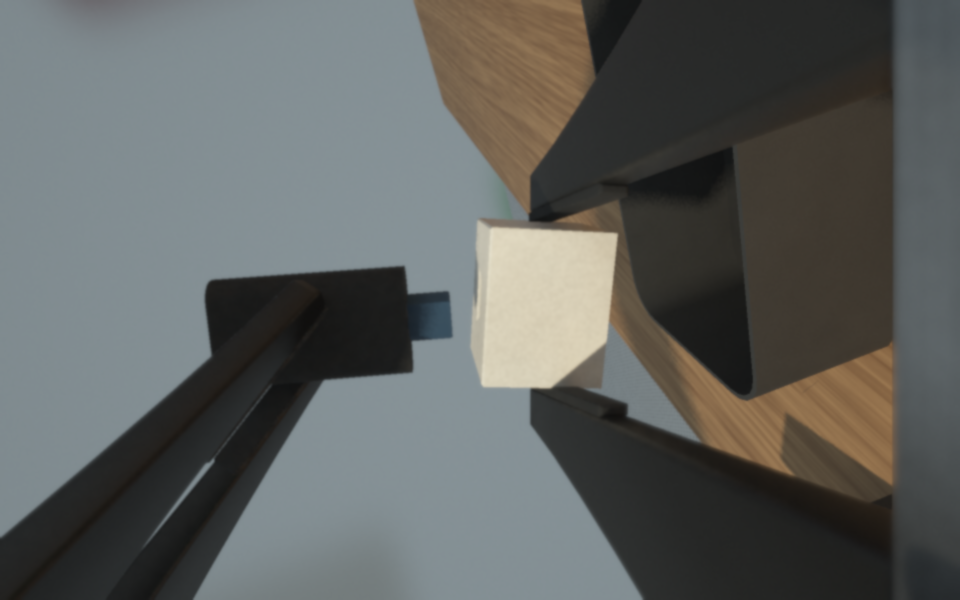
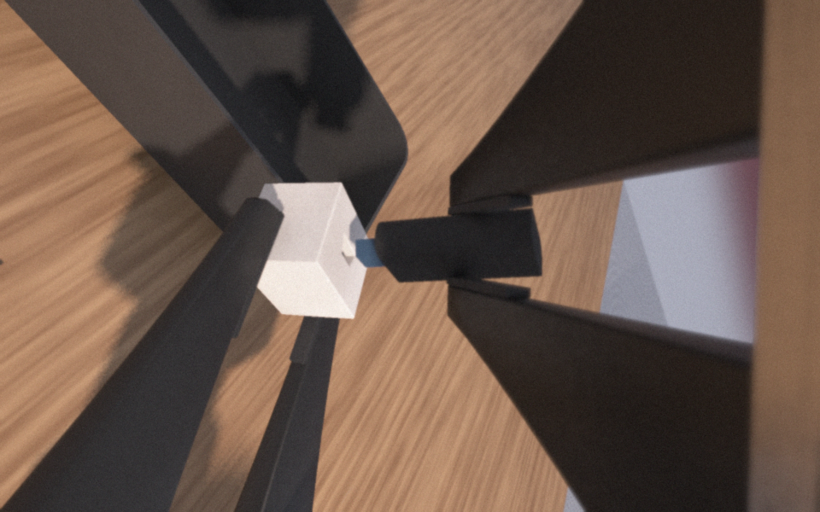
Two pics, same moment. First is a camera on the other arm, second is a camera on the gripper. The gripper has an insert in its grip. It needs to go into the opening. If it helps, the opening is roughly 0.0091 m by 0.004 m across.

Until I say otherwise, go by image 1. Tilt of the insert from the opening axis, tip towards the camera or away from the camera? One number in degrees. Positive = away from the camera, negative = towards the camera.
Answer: -2.9
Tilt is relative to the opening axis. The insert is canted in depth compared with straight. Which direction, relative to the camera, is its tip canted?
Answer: Toward the camera
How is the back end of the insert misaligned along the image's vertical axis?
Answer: Tilted down
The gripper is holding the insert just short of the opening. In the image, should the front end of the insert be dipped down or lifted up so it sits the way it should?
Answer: down
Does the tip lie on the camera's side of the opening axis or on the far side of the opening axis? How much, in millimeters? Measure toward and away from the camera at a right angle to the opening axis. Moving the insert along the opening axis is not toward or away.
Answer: Camera's side, 1.9 mm
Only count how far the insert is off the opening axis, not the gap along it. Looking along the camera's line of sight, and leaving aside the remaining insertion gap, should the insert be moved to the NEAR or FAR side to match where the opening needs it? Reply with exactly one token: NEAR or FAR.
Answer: FAR
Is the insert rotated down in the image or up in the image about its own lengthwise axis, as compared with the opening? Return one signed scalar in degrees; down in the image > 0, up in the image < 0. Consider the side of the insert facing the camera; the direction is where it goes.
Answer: -5.3
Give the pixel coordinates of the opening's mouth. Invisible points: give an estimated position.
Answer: (479, 296)
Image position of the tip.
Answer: (451, 315)
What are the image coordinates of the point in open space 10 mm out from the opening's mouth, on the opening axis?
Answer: (421, 294)
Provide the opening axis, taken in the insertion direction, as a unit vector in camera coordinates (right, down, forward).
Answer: [0.99, 0.03, 0.11]
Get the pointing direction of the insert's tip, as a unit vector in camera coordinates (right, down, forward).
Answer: [1.00, -0.08, 0.06]
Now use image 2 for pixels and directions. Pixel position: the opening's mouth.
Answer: (348, 252)
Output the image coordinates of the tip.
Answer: (361, 255)
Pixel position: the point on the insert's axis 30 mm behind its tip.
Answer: (494, 246)
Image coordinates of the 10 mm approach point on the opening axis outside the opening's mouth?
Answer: (388, 253)
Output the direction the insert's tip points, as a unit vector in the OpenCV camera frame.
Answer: [-0.94, 0.06, 0.35]
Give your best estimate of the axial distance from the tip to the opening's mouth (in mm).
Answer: 4.8 mm
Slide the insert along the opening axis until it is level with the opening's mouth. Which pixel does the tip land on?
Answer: (341, 254)
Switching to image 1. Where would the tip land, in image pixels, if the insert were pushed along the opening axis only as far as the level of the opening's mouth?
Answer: (479, 316)
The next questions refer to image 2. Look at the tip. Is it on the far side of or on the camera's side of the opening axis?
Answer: Camera's side
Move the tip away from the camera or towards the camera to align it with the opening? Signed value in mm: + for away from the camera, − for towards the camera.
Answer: 3.9
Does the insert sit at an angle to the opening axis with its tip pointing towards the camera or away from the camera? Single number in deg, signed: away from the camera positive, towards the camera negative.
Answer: 4.8
